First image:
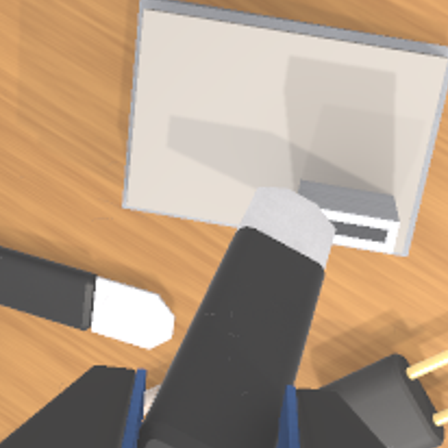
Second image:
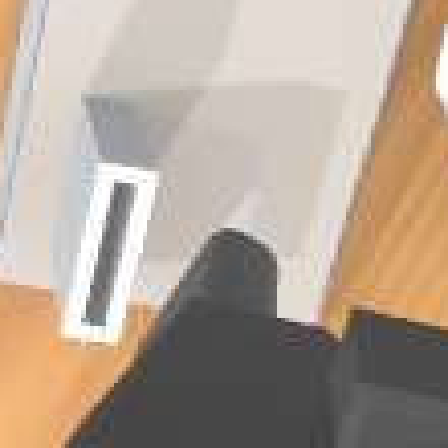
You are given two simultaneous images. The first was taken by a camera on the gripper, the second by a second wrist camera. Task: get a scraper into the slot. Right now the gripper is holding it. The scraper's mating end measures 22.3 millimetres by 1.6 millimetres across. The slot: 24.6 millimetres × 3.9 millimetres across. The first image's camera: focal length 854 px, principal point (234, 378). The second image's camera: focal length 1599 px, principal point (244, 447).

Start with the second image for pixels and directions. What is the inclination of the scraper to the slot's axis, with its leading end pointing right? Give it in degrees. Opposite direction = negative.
8.8

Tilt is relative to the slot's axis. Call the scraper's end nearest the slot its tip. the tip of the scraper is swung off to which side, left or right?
right

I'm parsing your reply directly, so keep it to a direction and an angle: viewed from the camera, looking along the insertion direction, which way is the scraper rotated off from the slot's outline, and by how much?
clockwise 19.0°

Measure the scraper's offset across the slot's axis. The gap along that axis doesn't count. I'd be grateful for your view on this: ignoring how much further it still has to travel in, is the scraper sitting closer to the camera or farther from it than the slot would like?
closer

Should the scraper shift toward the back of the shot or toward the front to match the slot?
Toward the back

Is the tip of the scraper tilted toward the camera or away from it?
away

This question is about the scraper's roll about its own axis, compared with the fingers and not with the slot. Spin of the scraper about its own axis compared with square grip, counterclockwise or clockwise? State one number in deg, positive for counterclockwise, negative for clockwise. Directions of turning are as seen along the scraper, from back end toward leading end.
-17.9

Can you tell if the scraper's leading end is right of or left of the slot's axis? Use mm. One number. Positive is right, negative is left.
17
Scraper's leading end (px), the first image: (301, 197)
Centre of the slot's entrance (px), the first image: (344, 229)
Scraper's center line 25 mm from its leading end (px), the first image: (284, 241)
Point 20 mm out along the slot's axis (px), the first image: (343, 248)
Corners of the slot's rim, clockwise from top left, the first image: (302, 215), (388, 229), (385, 243), (300, 228)
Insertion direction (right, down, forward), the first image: [0.12, -0.42, 0.90]
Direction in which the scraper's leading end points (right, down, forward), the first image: [0.22, -0.59, 0.78]
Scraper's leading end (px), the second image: (219, 239)
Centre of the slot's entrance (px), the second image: (109, 256)
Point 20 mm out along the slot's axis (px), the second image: (121, 309)
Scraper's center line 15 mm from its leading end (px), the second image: (214, 268)
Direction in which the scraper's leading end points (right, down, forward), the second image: [0.03, -0.38, 0.92]
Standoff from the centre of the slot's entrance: 20 mm
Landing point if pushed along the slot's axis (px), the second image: (200, 190)
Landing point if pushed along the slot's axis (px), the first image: (304, 180)
